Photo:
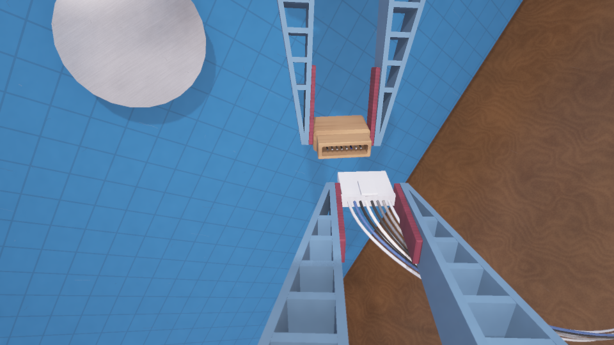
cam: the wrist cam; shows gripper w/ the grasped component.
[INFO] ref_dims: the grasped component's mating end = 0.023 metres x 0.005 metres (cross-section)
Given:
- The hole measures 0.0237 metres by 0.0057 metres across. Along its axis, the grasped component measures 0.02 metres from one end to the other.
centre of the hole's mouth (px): [344, 150]
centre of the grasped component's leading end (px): [361, 175]
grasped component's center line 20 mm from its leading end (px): [368, 201]
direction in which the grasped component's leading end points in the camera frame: [-0.04, -0.55, 0.84]
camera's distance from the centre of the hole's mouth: 18.3 cm
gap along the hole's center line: 17.5 mm
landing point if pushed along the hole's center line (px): [354, 156]
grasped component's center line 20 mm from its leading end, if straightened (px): [370, 202]

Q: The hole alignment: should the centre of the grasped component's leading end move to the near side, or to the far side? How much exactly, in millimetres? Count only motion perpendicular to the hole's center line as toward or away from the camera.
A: near side, 5.3 mm

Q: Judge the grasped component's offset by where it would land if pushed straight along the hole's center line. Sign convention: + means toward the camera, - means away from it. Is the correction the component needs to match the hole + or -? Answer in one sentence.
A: The correction is +.

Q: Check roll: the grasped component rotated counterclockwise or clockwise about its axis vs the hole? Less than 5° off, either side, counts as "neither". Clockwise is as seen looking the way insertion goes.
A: neither

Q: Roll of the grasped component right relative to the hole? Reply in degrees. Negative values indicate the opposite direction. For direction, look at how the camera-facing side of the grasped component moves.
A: 0
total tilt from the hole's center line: 3°
